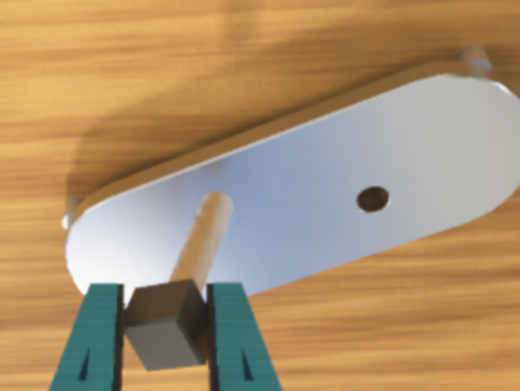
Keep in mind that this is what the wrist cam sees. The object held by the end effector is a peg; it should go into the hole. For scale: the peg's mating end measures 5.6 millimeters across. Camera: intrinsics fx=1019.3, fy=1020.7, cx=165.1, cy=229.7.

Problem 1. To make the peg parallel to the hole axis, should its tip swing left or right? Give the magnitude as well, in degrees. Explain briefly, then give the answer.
Tip at (217, 204)
30 mm back along its center line: (169, 325)
If it were straight, that would be at (225, 329)
The difference has a component of 55.0 px left
At about 6.61 px/mm, that's 55.0 / 6.61 = 8.3 mm
Its tail end leans asin(8.3 / 30) = 16° that way, so its tip points right
Answer: 16 degrees left
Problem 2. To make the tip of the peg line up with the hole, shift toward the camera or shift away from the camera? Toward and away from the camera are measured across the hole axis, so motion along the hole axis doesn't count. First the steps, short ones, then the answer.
Tip at (217, 204), hole at (373, 200)
Gap along the axis ≈ 6.5 mm
Pushed straight in, it lands at (216, 181)
Its miss has a component of 43.2 px toward the camera
Scale that way ≈ 4.42 px/mm
Offset = 43.2 / 4.42 = 9.8 mm
Answer: away
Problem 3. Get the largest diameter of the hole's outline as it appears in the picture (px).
33
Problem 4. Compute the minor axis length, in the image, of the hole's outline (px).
25
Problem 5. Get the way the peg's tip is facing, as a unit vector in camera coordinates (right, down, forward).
[0.28, -0.62, 0.73]
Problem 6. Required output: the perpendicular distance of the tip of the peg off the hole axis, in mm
28.6
